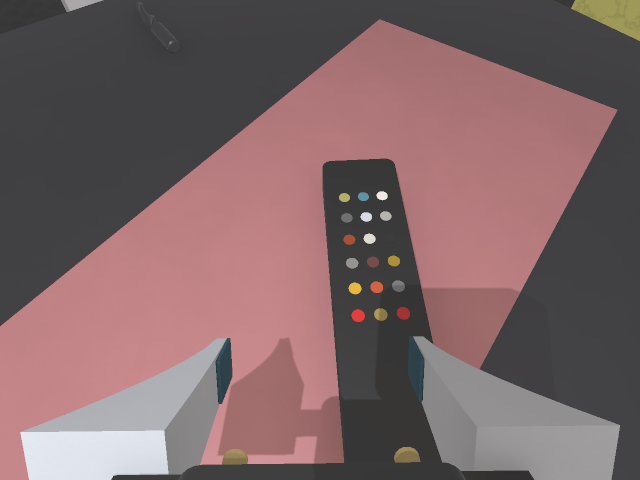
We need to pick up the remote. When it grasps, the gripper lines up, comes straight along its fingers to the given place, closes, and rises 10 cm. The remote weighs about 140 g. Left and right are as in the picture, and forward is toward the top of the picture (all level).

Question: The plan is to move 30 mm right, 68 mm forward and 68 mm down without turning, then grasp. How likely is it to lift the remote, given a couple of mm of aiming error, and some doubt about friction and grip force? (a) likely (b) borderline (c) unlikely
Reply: a
